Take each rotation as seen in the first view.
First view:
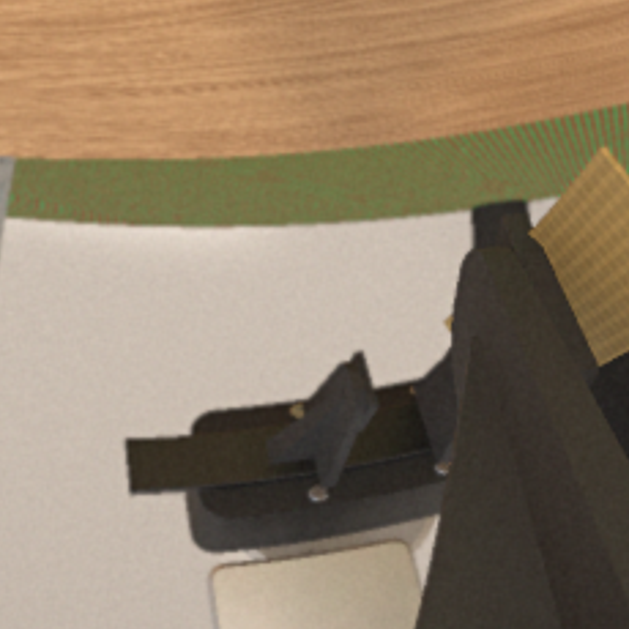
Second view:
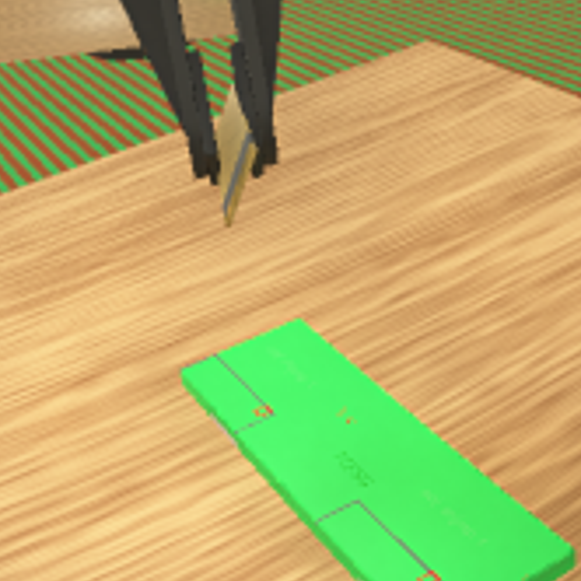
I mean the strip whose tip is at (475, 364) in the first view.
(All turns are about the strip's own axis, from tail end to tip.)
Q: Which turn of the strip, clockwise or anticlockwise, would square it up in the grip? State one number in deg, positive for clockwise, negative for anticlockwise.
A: 28
